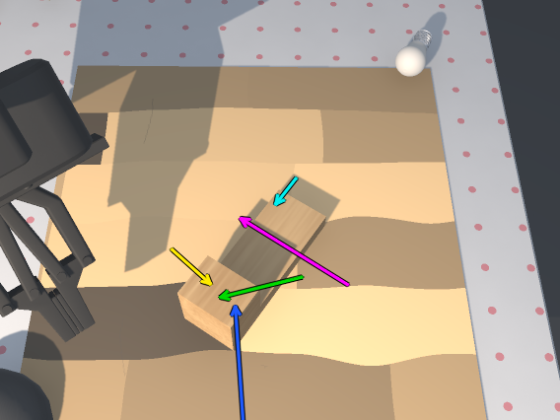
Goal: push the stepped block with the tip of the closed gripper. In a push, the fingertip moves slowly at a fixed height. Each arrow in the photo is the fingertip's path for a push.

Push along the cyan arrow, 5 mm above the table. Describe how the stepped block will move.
It slides along with almost no turn.
